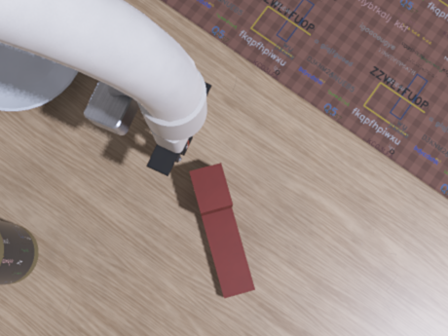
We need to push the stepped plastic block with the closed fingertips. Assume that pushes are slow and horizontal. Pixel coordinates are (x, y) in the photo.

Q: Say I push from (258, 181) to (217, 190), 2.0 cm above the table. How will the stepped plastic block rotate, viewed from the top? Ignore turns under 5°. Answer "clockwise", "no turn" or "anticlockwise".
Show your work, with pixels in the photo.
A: In the photo, it goes mostly left.
The center of mass is at (218, 215).
The push's line passes above the center of mass.
Pushing left, above the center of mass, turns it counterclockwise.
Answer: anticlockwise
